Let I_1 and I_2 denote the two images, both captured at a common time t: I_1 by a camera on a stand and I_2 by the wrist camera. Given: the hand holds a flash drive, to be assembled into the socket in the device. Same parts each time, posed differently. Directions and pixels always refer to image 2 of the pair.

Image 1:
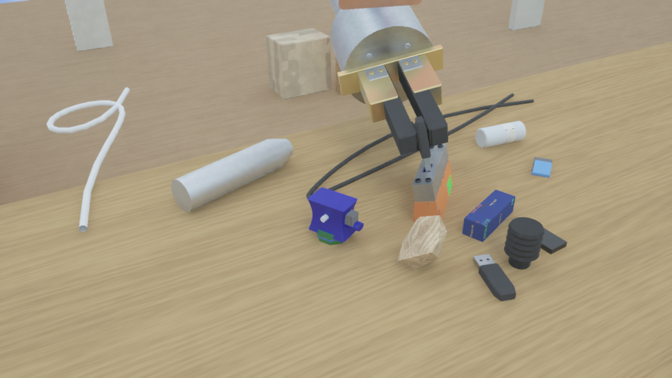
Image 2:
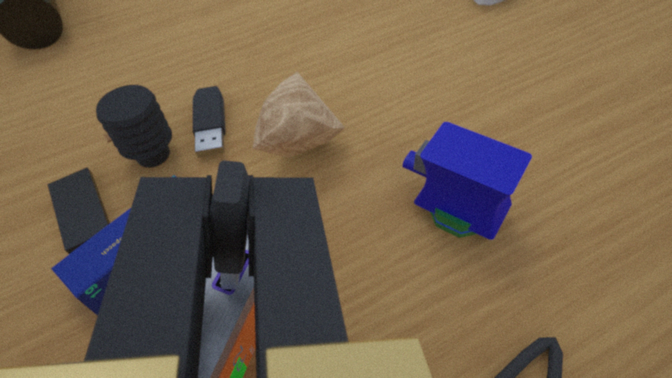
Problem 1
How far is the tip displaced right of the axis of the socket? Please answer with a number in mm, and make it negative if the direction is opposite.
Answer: 0

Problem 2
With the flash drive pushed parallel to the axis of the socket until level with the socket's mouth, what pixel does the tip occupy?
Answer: (232,270)

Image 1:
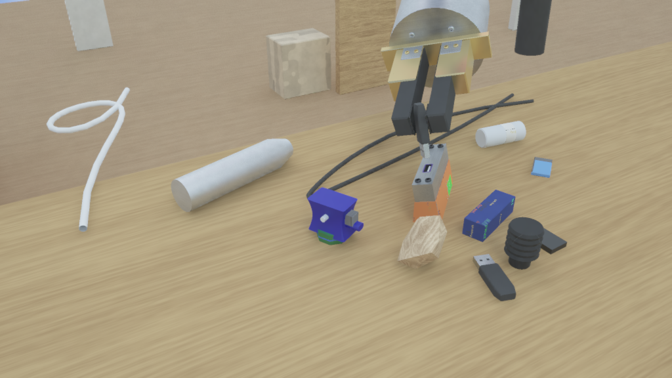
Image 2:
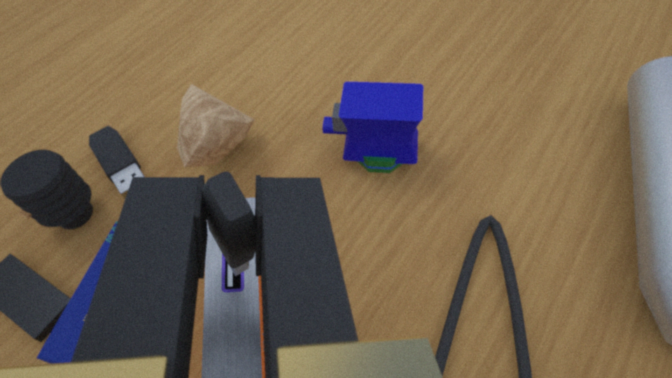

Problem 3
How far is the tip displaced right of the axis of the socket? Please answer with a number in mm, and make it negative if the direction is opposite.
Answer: 0

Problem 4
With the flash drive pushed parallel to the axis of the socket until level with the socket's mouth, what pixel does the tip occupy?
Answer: (232,270)

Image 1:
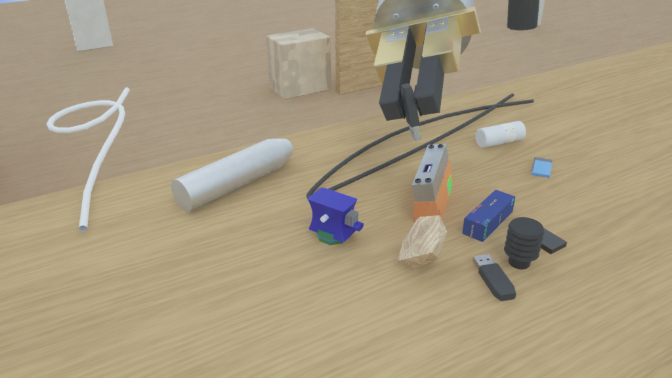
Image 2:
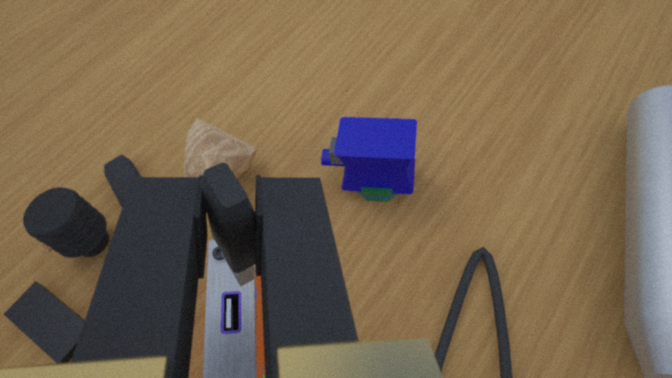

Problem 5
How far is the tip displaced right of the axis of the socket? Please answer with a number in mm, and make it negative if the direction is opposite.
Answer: 4

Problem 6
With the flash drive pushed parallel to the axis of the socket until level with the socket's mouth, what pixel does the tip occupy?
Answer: (243,300)

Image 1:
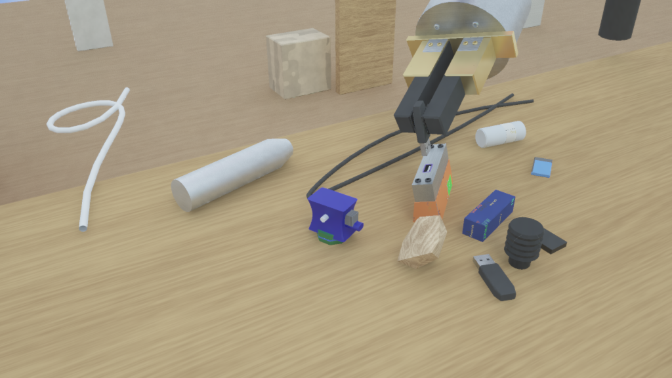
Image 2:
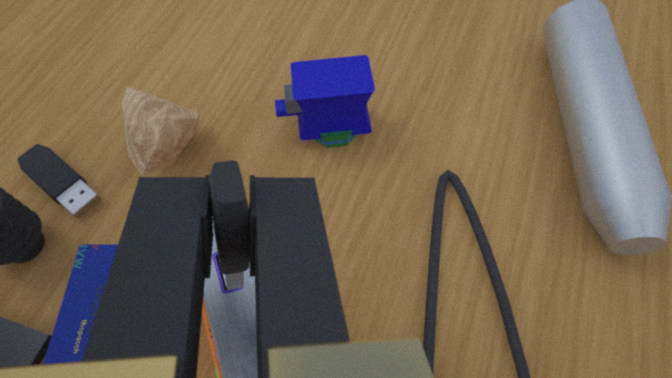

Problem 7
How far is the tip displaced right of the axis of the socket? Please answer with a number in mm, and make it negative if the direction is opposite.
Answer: 1

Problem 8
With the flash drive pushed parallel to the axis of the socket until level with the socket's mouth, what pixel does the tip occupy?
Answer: (231,284)

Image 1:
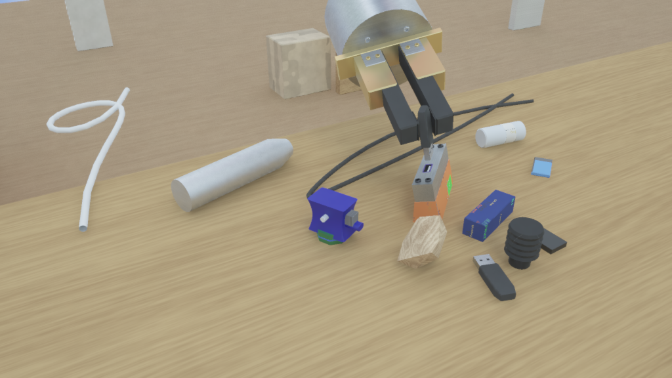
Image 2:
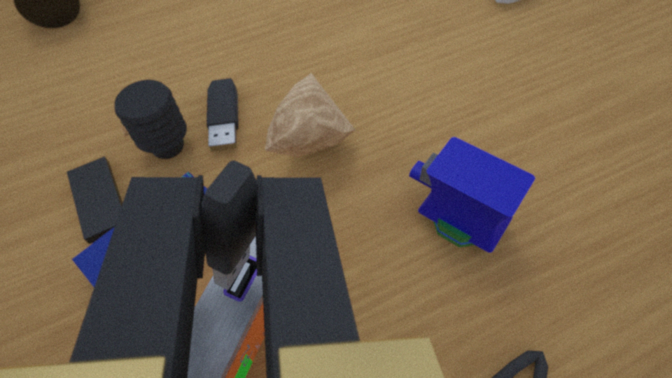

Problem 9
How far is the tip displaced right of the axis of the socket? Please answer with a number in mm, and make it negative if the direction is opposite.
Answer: -3

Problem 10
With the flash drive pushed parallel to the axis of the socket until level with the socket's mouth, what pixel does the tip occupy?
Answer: (232,279)

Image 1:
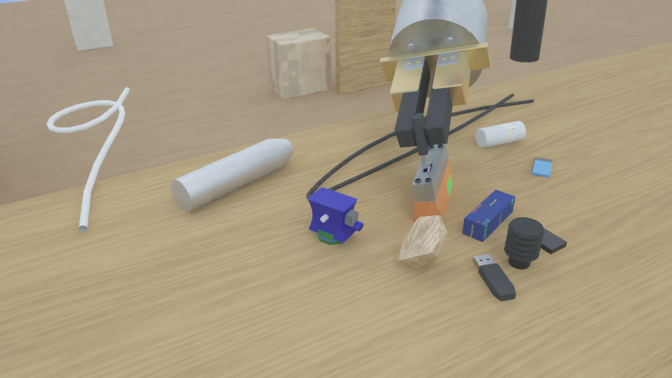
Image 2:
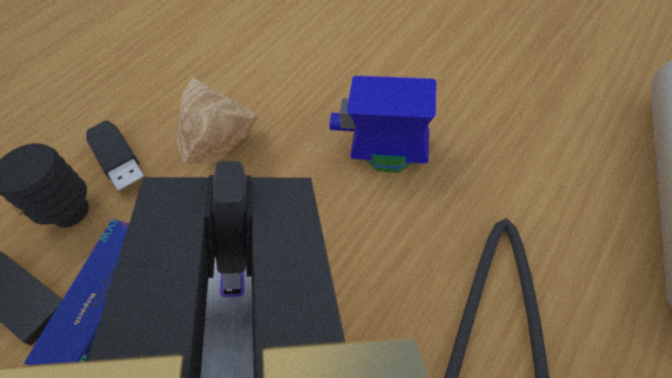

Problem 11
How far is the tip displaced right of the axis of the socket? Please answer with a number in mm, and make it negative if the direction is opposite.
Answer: 0

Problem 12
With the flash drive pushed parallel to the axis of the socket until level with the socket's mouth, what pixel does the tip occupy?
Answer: (232,273)
